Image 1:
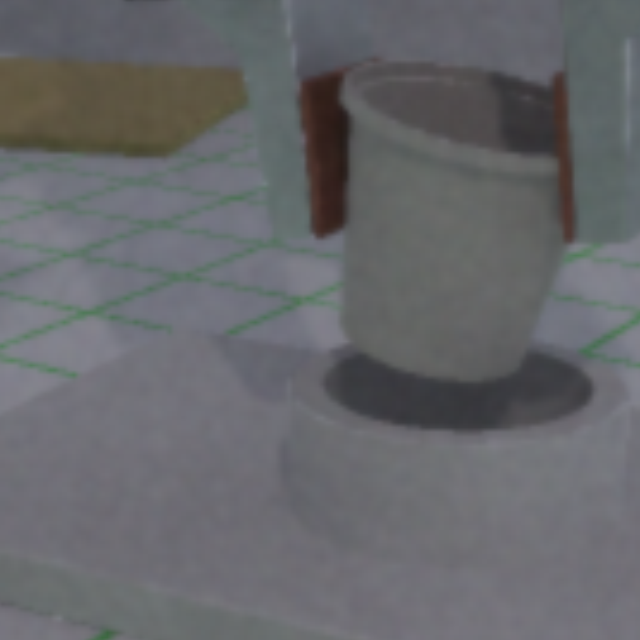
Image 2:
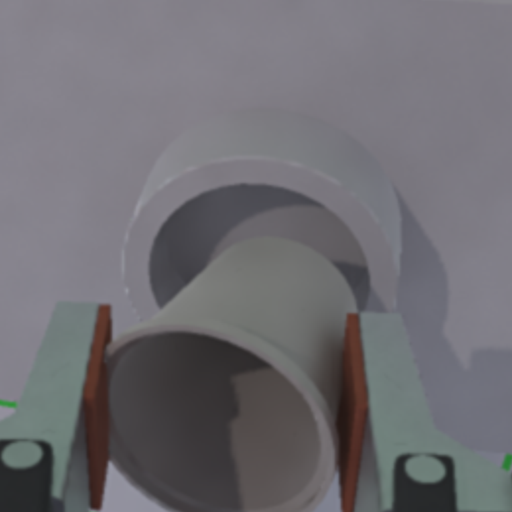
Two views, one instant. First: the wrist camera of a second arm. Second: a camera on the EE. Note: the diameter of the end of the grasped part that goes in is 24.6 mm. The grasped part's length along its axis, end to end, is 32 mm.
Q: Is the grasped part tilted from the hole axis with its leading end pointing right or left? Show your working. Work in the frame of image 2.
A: Leading end at [280, 305]
30 mm back along its center line: [212, 424]
If it were straight, that would be at [257, 433]
The difference has a component of 45.3 px left
At about 7.35 px/mm, that's 45.3 / 7.35 = 6.2 mm
Its tail end leans asin(6.2 / 30) = 12° that way, so its leading end points right
=> right
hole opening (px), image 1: [458, 383]
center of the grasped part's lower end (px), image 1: [431, 338]
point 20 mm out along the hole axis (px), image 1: [462, 236]
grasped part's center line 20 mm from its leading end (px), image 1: [463, 197]
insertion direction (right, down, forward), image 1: [-0.01, 0.94, 0.34]
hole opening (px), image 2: [257, 281]
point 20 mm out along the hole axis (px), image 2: [241, 357]
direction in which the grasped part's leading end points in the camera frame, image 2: [0.35, -0.56, 0.76]
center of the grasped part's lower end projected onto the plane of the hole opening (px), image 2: [284, 285]
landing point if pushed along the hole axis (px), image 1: [430, 377]
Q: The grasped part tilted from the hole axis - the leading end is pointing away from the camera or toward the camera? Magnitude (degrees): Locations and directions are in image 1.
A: 5° away
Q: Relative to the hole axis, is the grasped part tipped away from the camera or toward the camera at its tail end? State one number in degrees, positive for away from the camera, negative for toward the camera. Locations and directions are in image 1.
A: -5
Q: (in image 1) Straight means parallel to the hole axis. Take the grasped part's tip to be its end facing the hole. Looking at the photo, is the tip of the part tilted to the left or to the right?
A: To the left.
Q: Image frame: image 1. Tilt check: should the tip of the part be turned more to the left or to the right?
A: right
